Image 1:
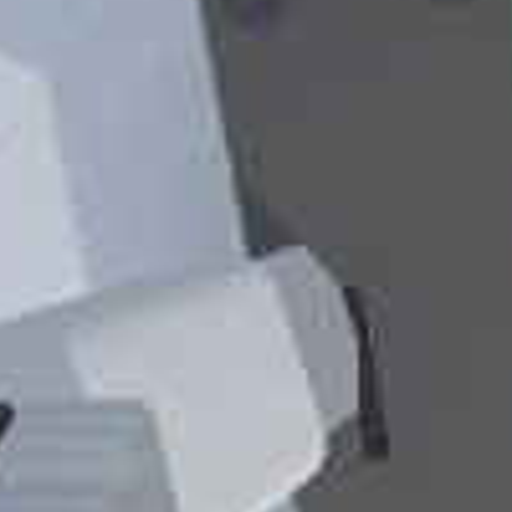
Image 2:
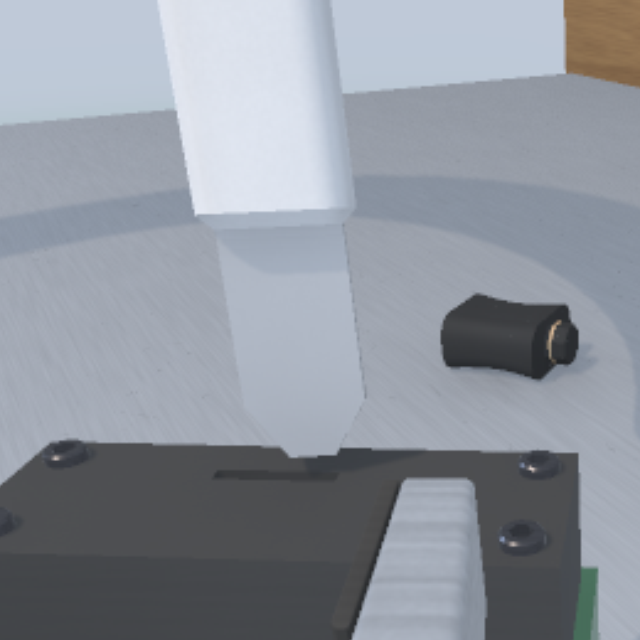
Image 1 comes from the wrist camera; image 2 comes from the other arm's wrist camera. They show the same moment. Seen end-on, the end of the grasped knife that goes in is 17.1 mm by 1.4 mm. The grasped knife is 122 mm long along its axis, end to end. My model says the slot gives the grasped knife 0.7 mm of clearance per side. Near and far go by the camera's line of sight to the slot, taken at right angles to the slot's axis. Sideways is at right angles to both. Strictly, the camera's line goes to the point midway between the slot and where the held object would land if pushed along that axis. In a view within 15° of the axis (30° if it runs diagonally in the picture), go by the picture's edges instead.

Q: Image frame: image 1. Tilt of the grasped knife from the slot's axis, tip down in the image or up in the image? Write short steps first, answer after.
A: Tip at (346, 318)
50 mm back along its center line: (167, 413)
If it were straight, that would be at (314, 354)
The difference has a component of 59.1 px down in the image
At about 13.2 px/mm, that's 59.1 / 13.2 = 4.5 mm
Its rear end leans asin(4.5 / 50) = 5° that way, so its tip points up in the image
Answer: Up
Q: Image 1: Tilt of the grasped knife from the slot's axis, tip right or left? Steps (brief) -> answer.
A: Tip at (346, 318)
50 mm back along its center line: (167, 413)
If it were straight, that would be at (314, 354)
The difference has a component of 151.5 px left
At about 13.68 px/mm, that's 151.5 / 13.68 = 11.1 mm
Its rear end leans asin(11.1 / 50) = 13° that way, so its tip points right
Answer: Right
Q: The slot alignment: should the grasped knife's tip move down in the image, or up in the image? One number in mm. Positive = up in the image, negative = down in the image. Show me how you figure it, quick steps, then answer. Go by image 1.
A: Tip at (346, 318), slot at (362, 373)
Gap along the axis ≈ 3.2 mm
Pushed straight in, it lands at (347, 316)
Its miss has a component of 56.7 px up in the image
Scale that way ≈ 9.56 px/mm
Offset = 56.7 / 9.56 = 5.9 mm
Answer: -5.9
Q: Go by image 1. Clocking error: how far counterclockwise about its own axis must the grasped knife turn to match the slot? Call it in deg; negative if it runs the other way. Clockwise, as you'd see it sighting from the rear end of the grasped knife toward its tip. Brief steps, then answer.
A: Across its tip, its midline runs from (335, 287) to (356, 349)
Matched to the slot, that would run from (340, 286) to (352, 350)
So it's rolled about 8° counterclockwise
Answer: -8
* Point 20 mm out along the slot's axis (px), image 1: (354, 391)
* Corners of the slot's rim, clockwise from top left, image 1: (333, 287), (360, 283), (391, 457), (365, 461)
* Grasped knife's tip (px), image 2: (313, 455)
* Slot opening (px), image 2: (276, 475)
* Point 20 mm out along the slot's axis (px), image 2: (249, 348)
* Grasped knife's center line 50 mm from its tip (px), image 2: (259, 84)
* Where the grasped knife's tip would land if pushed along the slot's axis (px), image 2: (317, 474)
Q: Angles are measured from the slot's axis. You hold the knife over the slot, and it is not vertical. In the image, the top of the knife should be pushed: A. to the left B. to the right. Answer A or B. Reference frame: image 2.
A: A
